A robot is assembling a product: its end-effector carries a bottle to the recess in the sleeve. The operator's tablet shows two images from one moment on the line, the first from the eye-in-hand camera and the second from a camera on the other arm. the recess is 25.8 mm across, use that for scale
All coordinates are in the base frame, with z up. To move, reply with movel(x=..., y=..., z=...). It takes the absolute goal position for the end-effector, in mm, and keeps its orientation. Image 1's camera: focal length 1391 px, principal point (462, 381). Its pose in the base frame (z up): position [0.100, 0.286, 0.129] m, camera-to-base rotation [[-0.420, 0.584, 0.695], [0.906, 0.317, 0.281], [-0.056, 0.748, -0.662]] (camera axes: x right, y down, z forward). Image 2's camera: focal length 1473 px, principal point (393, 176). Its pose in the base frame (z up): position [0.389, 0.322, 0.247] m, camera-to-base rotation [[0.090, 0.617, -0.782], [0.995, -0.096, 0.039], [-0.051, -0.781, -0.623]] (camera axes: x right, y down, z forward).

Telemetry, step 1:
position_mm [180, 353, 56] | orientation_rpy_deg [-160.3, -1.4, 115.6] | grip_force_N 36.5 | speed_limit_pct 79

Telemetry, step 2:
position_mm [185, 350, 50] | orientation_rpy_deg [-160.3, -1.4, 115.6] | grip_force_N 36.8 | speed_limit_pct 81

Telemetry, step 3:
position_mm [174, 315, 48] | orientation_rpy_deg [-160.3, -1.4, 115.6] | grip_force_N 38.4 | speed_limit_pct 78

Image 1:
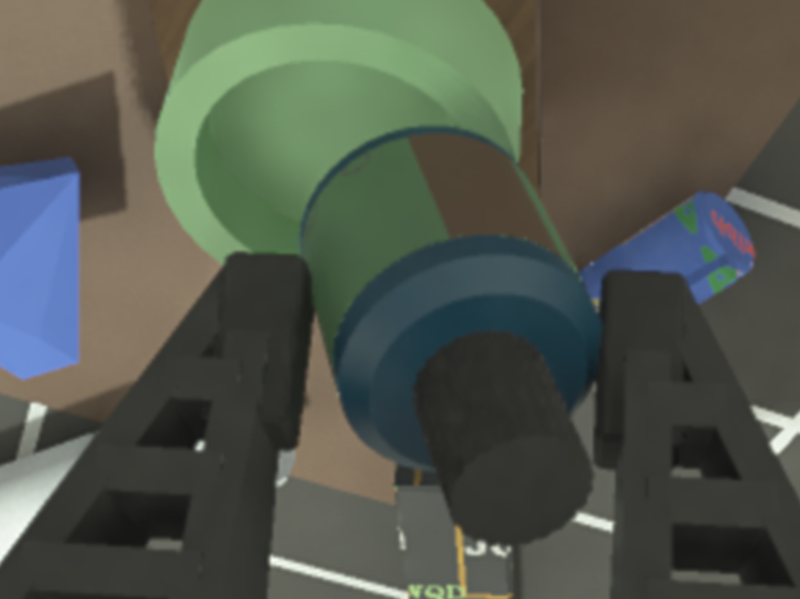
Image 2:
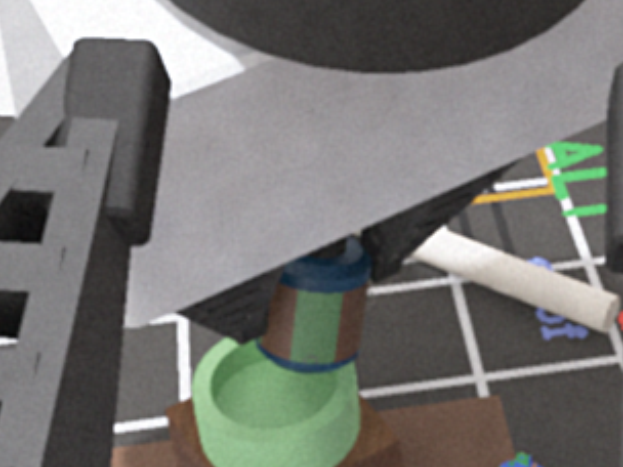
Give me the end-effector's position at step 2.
[185, 350, 50]
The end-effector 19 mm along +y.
movel(x=174, y=334, z=48)
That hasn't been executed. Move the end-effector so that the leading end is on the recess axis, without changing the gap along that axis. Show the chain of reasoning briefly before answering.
Now at [174, 315, 48]
Move by [2, -7, 0]
x: 174 + 2 = 176
y: 315 - 7 = 308
z: 48 + 0 = 48
Final answer: movel(x=176, y=308, z=48)
